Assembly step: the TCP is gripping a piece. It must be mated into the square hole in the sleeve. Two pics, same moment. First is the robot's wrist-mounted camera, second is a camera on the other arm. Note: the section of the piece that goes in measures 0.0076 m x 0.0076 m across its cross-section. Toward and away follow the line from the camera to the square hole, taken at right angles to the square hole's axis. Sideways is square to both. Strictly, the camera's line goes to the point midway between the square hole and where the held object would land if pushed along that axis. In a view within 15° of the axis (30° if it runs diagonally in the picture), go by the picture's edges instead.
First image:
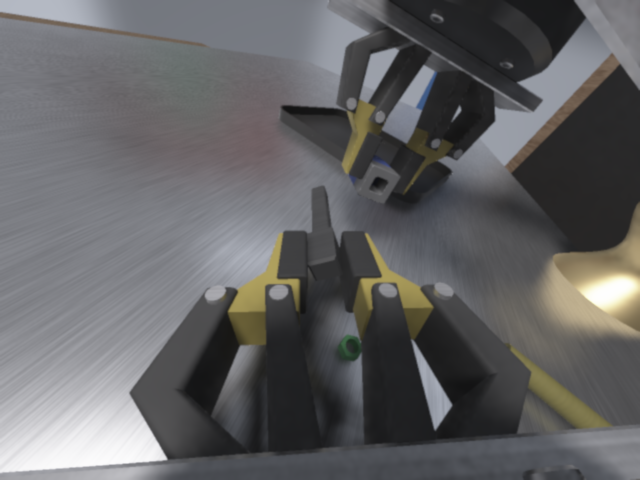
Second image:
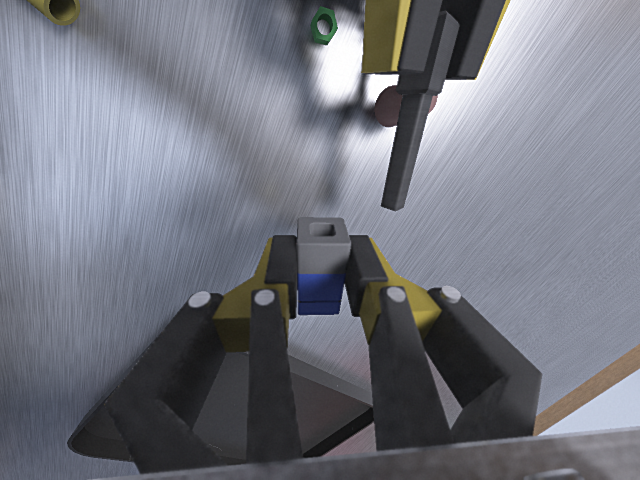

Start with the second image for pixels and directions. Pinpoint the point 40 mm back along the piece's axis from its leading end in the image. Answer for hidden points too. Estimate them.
(418, 91)

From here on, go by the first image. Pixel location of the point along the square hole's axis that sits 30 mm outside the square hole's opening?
(397, 211)

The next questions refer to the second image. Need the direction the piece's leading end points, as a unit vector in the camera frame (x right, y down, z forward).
[-0.04, 0.86, 0.51]

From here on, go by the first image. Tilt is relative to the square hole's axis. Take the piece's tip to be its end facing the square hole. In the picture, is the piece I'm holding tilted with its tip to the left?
No

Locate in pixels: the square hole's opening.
(378, 185)

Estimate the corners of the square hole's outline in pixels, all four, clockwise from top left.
(376, 176), (389, 181), (381, 195), (368, 190)

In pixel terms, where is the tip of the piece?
(319, 192)

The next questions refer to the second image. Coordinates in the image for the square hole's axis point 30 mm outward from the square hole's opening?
(328, 138)

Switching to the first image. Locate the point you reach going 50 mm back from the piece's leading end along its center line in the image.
(324, 257)

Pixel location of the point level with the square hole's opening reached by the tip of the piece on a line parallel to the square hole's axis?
(319, 190)

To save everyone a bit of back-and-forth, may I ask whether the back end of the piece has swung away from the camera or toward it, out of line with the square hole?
Away

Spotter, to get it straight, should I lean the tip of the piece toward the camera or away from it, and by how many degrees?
Away from the camera, 3°

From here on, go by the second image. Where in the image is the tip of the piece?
(392, 206)

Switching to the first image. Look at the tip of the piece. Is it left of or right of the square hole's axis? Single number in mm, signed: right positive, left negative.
-31

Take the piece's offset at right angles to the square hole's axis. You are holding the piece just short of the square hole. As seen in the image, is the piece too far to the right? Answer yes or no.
No

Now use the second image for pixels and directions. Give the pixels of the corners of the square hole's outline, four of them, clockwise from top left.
(310, 222), (333, 223), (335, 236), (310, 235)

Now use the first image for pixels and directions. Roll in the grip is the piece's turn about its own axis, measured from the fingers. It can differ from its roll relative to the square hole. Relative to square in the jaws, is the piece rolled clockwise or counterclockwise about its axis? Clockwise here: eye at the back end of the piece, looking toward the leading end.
counterclockwise

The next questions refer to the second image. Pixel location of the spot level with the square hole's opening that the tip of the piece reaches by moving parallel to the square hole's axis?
(390, 211)

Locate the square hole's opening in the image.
(322, 229)

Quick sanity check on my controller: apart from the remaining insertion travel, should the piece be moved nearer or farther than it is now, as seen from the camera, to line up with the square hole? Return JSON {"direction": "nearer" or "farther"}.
{"direction": "nearer"}

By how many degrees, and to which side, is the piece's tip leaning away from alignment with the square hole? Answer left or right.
2 degrees, right

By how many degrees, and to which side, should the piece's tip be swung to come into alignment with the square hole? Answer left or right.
2 degrees, left

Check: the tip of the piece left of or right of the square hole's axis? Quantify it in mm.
right, 25 mm
